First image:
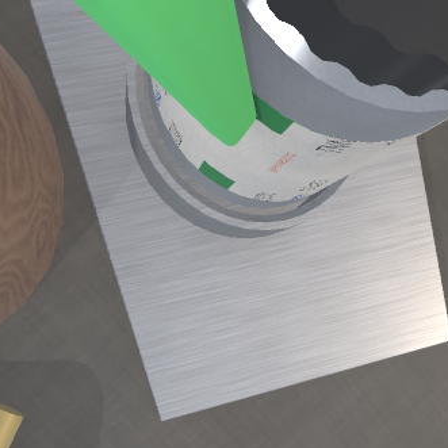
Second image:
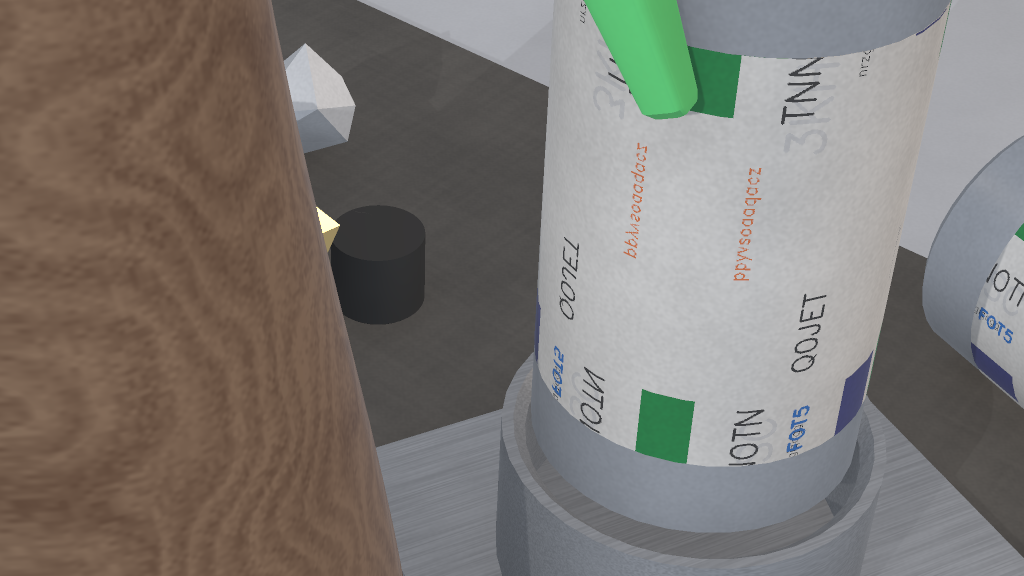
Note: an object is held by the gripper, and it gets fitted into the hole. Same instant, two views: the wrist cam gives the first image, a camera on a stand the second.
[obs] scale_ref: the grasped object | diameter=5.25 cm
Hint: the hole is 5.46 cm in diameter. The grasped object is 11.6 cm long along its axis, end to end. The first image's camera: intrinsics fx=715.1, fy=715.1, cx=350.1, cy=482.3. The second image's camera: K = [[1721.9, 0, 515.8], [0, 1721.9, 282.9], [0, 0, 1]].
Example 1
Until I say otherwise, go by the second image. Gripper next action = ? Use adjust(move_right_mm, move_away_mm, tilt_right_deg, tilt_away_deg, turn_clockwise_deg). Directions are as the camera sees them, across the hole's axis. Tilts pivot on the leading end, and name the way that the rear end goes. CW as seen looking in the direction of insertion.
adjust(0.3, 0.0, 0, 0, 0)
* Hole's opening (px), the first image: [257, 99]
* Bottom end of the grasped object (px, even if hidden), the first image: [256, 98]
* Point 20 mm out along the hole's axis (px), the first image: [273, 75]
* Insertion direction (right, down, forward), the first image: [-0.31, -0.24, 0.92]
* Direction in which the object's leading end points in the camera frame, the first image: [-0.30, -0.23, 0.92]
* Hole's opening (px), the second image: [693, 426]
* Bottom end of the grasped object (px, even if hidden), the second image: [691, 424]
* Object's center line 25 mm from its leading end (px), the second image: [707, 303]
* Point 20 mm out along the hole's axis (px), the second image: [706, 330]
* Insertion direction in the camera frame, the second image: [-0.04, 0.79, 0.61]
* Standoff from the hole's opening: 0.000 m
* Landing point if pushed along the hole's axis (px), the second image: [691, 425]
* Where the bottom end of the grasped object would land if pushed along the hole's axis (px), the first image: [255, 98]
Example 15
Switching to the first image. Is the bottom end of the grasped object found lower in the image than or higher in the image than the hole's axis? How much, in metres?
0.000 m
